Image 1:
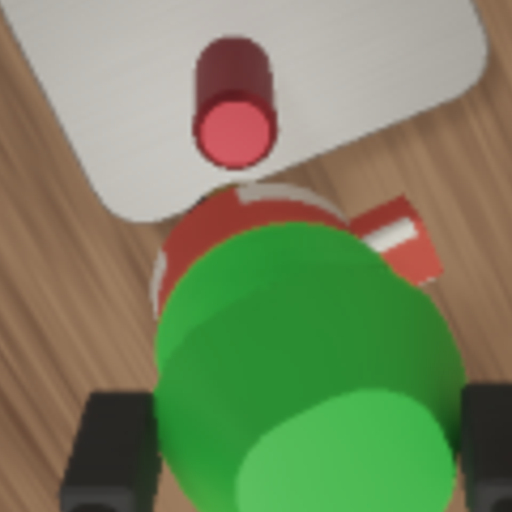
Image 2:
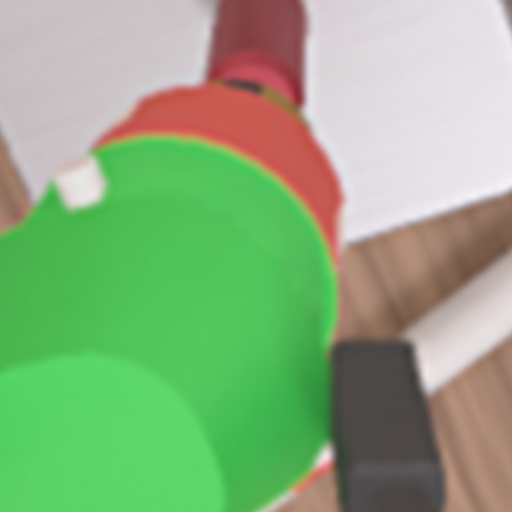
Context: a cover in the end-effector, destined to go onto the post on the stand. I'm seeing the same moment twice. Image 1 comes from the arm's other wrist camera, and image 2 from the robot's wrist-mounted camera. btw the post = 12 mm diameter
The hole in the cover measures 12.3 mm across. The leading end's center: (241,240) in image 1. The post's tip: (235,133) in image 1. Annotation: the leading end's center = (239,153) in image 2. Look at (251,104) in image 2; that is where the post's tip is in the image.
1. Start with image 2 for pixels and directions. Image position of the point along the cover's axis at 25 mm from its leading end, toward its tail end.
(183,268)

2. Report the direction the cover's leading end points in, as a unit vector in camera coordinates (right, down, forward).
[0.25, -0.36, 0.90]

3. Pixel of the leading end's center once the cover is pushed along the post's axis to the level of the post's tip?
(250,62)

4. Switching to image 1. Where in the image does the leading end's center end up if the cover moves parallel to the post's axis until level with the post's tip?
(238,167)

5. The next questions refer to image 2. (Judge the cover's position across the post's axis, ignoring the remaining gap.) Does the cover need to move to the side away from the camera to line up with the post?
Yes

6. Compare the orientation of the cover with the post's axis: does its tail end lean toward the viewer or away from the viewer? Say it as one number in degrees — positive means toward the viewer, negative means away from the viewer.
-1

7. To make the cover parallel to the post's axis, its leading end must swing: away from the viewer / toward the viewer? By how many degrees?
Away, 1°

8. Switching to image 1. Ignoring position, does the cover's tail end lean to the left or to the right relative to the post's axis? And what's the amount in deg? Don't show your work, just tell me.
Right, 9°

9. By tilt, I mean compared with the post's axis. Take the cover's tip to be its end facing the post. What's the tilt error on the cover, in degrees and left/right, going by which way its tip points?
9° left
